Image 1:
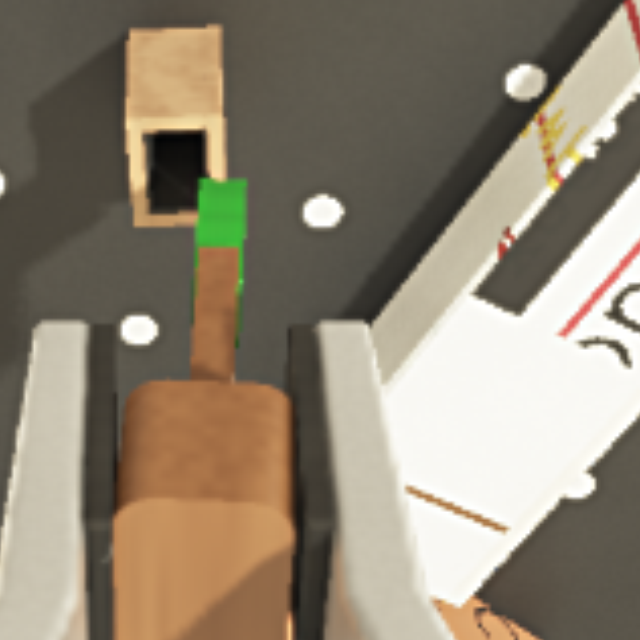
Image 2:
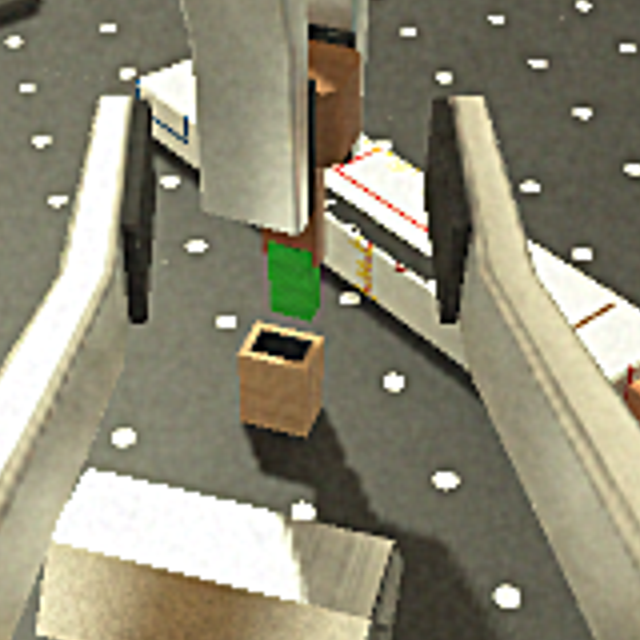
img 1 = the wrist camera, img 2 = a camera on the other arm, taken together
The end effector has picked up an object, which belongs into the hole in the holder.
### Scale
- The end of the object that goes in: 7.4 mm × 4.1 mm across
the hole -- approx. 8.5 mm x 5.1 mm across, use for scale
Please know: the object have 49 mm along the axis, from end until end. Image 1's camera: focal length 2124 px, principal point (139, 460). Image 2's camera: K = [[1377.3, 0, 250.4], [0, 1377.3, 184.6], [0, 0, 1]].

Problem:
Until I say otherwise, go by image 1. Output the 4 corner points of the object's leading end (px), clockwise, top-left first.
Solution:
(200, 176), (246, 178), (243, 245), (198, 244)
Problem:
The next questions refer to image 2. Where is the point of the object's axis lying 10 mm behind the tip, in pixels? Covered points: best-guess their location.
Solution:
(294, 263)
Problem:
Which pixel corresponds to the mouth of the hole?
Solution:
(281, 345)
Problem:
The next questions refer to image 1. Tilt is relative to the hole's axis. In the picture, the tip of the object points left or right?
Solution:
right
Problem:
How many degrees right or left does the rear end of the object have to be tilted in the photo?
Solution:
3° right.
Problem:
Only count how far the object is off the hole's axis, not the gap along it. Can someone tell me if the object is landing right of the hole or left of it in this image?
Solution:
It's landing right of it.
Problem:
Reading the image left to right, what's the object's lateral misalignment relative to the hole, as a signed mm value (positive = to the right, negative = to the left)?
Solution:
+4.1 mm
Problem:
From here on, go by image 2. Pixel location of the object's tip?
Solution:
(295, 309)
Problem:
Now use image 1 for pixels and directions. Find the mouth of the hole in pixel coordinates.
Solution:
(177, 172)
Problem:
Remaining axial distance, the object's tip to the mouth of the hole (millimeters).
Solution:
5.0 mm
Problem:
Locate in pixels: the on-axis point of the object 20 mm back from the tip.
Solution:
(214, 351)
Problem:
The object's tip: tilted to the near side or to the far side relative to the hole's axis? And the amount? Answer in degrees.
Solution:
0 degrees
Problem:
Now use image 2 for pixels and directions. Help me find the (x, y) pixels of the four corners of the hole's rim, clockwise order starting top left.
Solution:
(262, 330), (310, 341), (300, 361), (252, 349)
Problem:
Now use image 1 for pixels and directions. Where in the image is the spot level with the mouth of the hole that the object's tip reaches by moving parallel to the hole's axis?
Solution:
(221, 180)
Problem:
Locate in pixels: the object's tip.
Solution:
(222, 211)
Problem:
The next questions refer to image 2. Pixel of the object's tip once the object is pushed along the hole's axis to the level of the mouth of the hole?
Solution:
(295, 332)
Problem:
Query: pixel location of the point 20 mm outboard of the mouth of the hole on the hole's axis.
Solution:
(280, 250)
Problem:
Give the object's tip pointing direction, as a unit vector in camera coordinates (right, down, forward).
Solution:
[0.04, 0.80, 0.60]
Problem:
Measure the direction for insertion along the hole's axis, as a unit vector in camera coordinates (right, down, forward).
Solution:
[0.02, 0.82, 0.57]
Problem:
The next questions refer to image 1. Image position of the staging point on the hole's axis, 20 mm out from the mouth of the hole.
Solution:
(176, 306)
